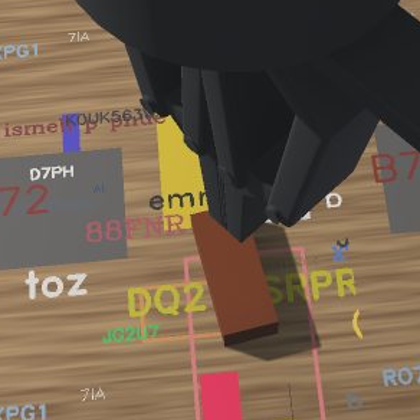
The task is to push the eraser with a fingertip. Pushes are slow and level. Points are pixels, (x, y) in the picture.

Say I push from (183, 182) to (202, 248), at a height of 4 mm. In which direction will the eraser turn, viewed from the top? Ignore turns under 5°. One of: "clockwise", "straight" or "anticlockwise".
anticlockwise

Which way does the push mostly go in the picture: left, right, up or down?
down
